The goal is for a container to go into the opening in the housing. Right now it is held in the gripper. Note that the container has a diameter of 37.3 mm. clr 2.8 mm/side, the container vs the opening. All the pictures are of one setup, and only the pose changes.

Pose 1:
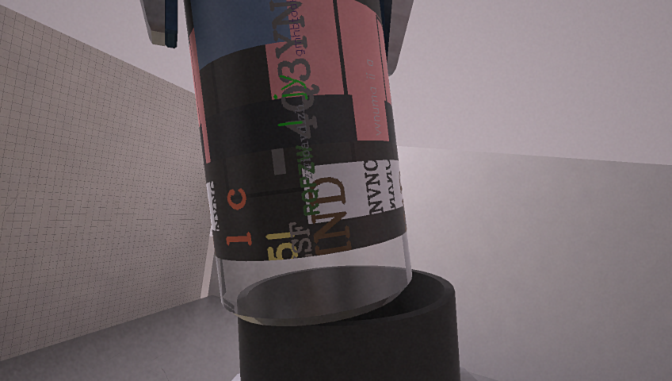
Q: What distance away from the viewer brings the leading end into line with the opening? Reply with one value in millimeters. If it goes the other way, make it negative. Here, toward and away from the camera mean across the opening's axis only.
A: 7.8
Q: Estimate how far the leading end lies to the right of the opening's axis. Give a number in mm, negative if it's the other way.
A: -5.5
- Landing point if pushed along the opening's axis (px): (319,298)

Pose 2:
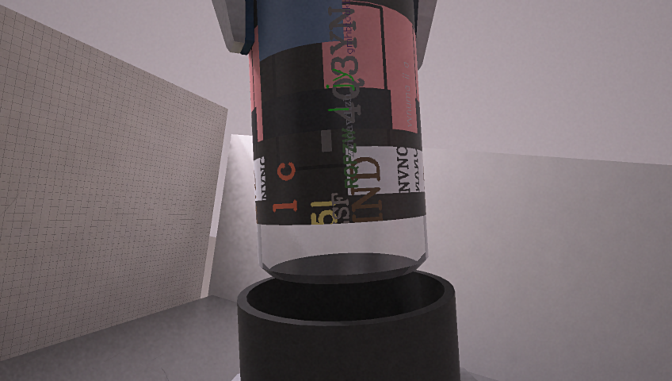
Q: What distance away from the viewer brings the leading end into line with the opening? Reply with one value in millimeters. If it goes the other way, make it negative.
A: 0.0
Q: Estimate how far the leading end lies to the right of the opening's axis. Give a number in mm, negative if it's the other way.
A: 0.0
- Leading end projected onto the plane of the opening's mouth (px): (344,286)

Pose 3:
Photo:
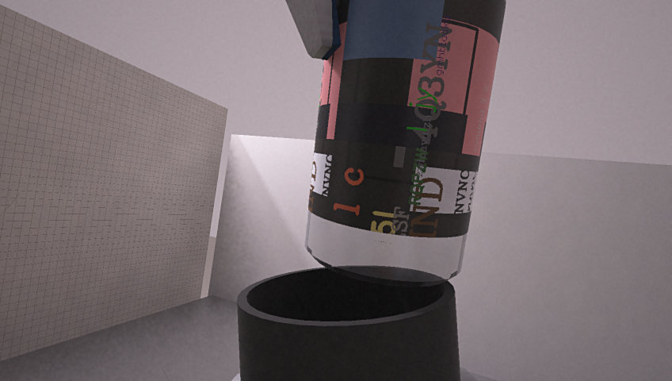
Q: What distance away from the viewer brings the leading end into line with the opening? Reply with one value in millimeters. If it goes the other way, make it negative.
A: -7.2
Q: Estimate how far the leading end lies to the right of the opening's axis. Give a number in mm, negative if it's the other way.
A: 8.5
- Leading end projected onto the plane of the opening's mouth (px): (380,277)

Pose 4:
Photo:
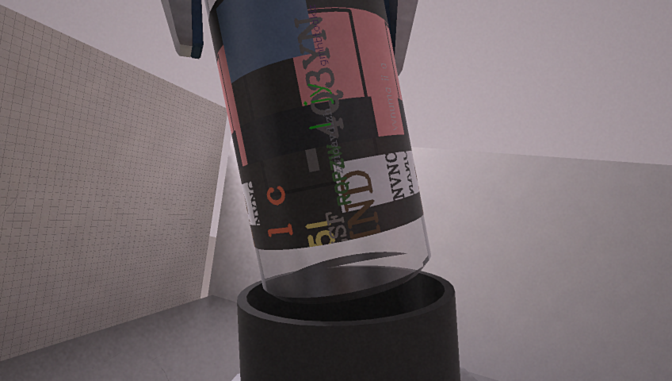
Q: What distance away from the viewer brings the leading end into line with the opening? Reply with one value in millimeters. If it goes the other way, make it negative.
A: 0.4
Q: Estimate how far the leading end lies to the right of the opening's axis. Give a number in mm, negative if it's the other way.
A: 0.9
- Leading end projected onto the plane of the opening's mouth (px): (348,286)

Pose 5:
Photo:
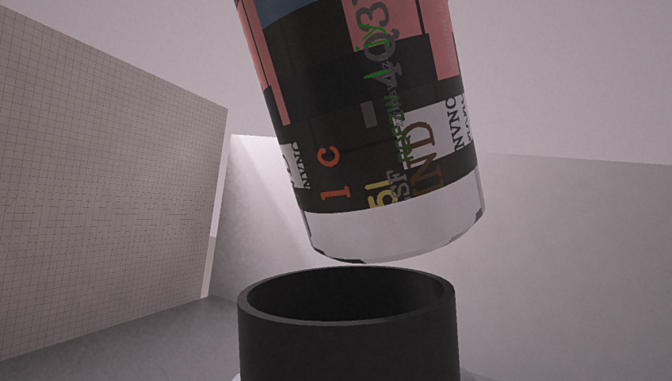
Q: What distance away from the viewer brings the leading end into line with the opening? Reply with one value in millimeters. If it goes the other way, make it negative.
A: 1.2
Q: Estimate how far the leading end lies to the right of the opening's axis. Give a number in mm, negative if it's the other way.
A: 11.8
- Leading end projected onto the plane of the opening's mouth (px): (398,286)

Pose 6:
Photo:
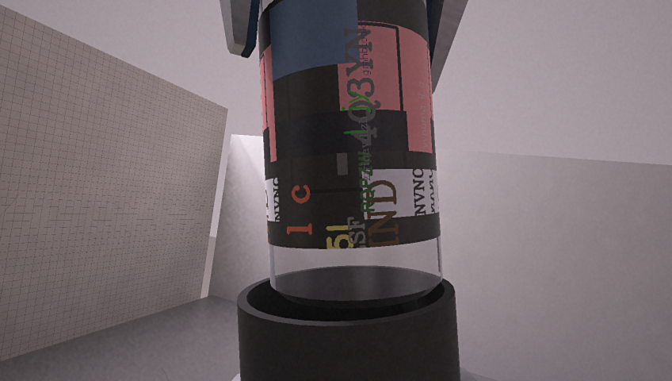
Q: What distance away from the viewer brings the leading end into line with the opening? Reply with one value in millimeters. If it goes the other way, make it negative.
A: 0.6
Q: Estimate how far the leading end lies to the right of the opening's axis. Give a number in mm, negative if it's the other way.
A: 2.5
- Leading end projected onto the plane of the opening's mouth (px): (355,286)

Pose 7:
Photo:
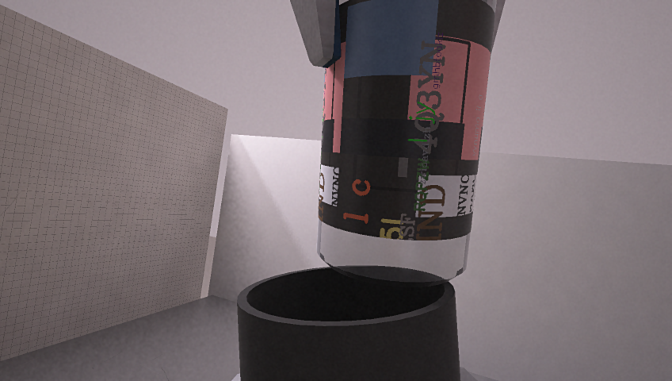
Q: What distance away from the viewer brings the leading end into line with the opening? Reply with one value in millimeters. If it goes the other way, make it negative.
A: -12.0
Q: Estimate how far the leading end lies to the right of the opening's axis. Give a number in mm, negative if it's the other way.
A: 10.9
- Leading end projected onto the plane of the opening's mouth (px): (389,273)

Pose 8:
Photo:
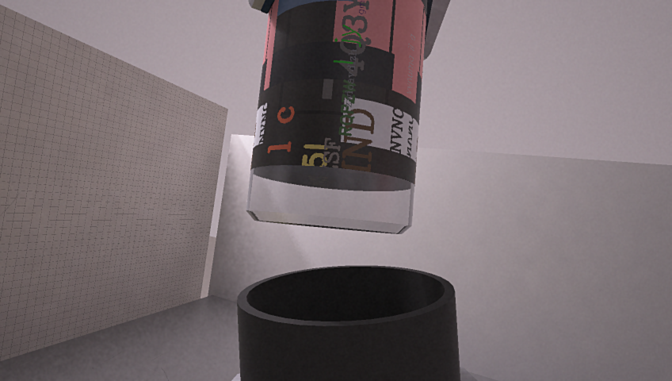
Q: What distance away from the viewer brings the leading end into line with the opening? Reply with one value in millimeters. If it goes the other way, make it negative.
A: -1.0
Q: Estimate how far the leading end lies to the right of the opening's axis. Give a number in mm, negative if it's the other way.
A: -3.0
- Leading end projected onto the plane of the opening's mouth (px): (331,285)
